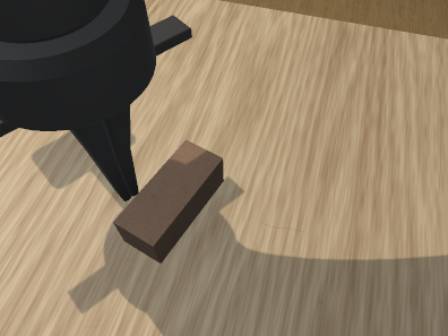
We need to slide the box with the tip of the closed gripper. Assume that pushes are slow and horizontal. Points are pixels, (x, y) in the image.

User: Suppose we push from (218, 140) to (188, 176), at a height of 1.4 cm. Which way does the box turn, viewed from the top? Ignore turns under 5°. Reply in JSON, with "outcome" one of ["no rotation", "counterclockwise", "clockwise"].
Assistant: {"outcome": "no rotation"}
